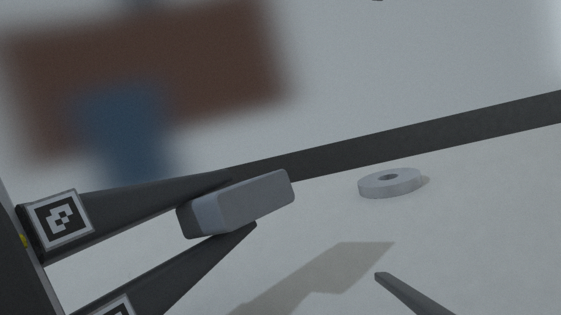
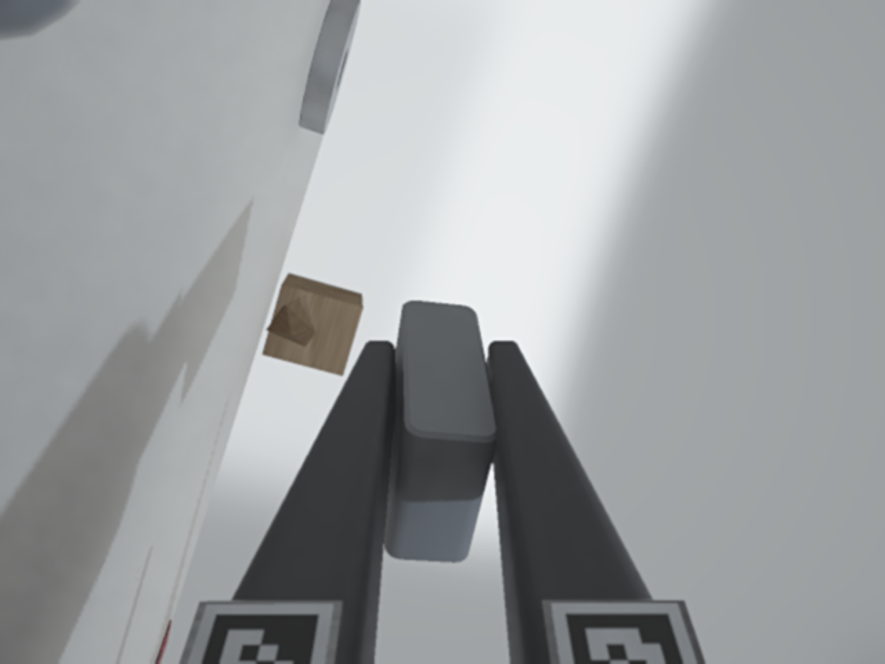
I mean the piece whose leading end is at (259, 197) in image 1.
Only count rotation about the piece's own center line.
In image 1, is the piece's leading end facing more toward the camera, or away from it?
Toward
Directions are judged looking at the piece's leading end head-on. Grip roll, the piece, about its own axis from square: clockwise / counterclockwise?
Clockwise
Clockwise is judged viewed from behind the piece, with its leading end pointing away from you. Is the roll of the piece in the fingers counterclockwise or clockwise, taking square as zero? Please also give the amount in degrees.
Counterclockwise, 3.3°
